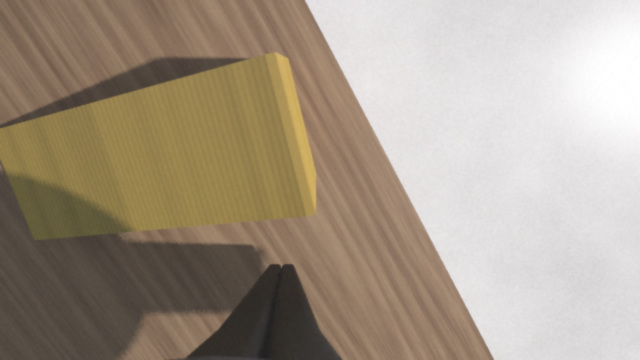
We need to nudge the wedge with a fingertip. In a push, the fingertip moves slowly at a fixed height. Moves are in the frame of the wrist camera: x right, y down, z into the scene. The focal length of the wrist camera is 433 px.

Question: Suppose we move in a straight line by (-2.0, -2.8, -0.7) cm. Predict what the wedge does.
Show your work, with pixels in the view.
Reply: The push goes from (282, 276) to (205, 178).
In the view, it goes mostly up.
The center of mass is at (185, 150).
The push's line passes through the center of mass.
Pushing up, through the center of mass, slides it with almost no turn.
Answer: It slides along with almost no turn.

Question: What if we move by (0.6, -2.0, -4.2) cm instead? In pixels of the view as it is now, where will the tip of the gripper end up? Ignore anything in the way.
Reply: (296, 220)
